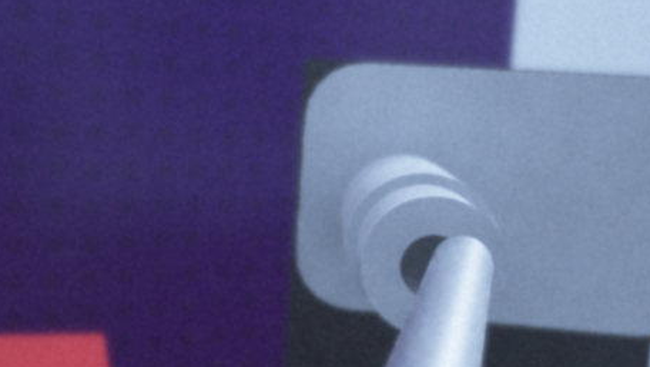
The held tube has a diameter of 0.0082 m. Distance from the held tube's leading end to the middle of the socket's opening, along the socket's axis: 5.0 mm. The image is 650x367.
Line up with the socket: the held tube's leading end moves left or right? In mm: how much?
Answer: 3 mm left

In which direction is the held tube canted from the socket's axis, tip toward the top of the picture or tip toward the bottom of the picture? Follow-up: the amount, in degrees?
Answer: 3° up

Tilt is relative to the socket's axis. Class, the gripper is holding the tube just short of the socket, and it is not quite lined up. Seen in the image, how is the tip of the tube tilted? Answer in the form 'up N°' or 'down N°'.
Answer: up 3°

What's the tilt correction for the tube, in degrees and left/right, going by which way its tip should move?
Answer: 14° left

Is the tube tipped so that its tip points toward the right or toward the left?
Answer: Its tip points toward the right.

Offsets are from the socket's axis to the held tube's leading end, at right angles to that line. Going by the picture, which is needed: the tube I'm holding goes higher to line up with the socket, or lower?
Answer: lower

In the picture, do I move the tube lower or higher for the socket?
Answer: Move it lower in the picture.
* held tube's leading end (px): (462, 264)
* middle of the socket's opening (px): (433, 267)
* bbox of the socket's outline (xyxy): [400, 235, 468, 300]
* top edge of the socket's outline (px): (434, 234)
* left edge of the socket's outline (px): (400, 266)
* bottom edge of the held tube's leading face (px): (461, 292)
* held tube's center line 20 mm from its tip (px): (449, 311)
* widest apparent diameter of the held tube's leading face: 62 px
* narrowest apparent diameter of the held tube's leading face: 56 px
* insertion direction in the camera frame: [0.13, -0.08, 0.99]
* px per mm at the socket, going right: 7.0
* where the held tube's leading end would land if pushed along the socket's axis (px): (456, 256)
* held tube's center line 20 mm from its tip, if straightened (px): (493, 304)
